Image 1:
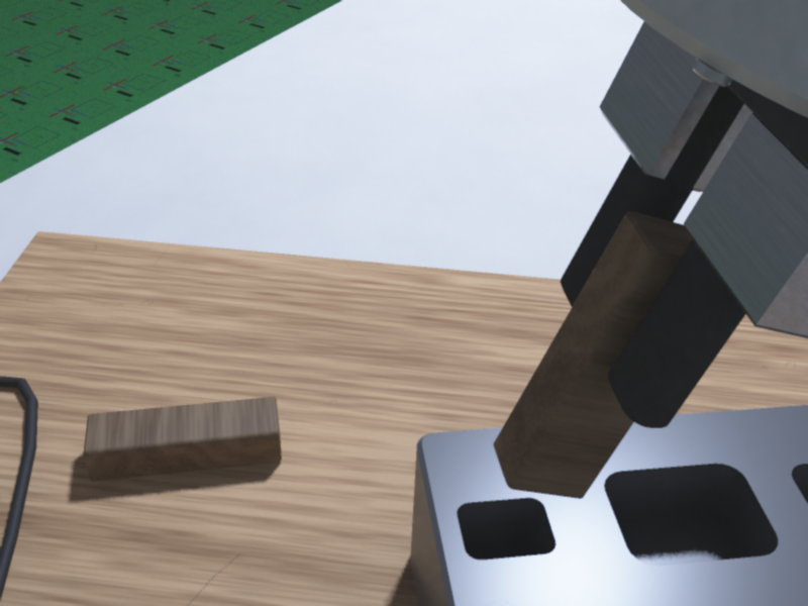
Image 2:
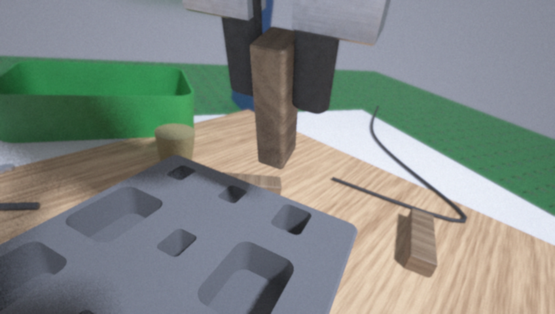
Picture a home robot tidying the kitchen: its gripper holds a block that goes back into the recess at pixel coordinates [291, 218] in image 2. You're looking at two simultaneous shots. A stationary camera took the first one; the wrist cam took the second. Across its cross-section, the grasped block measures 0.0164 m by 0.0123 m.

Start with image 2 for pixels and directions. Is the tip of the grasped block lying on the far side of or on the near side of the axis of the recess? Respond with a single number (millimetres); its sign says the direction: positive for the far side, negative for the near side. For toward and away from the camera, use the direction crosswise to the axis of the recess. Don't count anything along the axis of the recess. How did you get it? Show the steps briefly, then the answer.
Image 2: tip at (277, 154), recess at (291, 218)
Image 1: tip at (537, 471), recess at (505, 527)
Let g be the gap along the axis, d the offset away from image 2's camera, and s the offset to the right in image 2
s ≈ -12.2 mm
In image 2 it looks 26.6 mm out along the axis: 0.77 g + 0.63 d + 0.03 s = 26.6
In image 1 it looks 11.1 mm out along the axis: 0.64 g - 0.47 d + 0.61 s = 11.1
Solving: g = 31.8 mm, d = 3.9 mm
Answer: +3.9

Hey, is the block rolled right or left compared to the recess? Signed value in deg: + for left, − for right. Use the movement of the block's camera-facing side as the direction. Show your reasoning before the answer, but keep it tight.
Across its tip, its midline runs from (266, 151) to (288, 158)
Matched to the recess, that would run from (266, 150) to (288, 158)
So it's rolled about 2° right
Answer: -2

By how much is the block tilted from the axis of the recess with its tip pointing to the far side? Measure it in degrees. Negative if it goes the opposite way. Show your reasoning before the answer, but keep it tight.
If it were straight, the block would be seen about 62° from end-on
It's seen about 44° from end-on
Its tail end leans 62 - 44 = 18° to the near side, so its tip points to the far side
Answer: +18

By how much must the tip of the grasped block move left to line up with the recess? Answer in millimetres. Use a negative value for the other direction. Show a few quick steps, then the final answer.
Tip at (277, 154), recess at (291, 218)
Gap along the axis ≈ 31.6 mm
Pushed straight in, it lands at (268, 209)
Its miss has a component of 24.3 px left
Scale that way ≈ 2.0 px/mm
Offset = 24.3 / 2.0 = 12.2 mm
Answer: -12.2

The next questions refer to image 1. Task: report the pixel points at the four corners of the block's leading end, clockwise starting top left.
(493, 444), (563, 455), (581, 499), (508, 489)

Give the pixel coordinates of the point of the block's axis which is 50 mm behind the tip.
(670, 257)

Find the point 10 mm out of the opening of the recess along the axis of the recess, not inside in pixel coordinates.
(510, 496)

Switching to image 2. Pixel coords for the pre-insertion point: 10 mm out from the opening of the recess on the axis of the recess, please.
(295, 202)

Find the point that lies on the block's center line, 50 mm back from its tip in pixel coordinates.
(276, 48)

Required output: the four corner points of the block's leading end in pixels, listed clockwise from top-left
(273, 140), (295, 147), (281, 169), (258, 162)

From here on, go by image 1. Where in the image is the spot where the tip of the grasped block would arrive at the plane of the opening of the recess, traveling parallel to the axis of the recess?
(519, 576)

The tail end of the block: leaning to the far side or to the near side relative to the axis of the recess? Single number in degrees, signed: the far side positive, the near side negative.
+8

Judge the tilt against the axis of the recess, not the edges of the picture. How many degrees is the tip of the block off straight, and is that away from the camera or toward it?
8°, toward the camera
